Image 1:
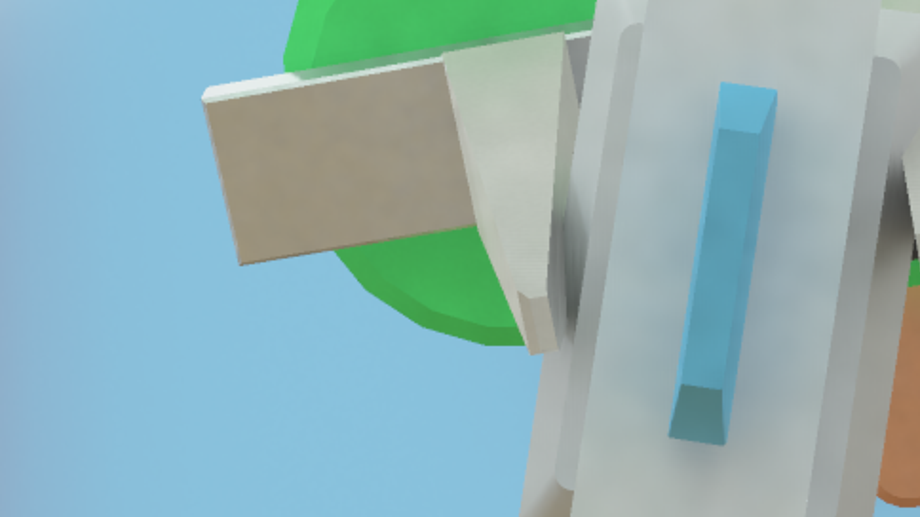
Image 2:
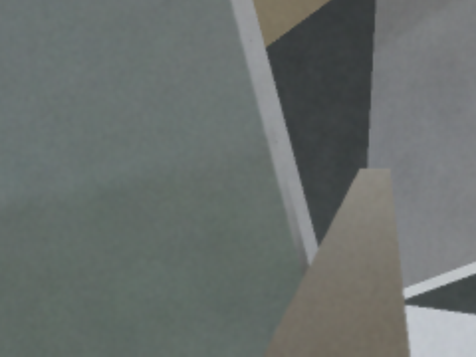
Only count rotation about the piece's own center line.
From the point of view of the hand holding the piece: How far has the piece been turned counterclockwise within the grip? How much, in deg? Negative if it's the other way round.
18
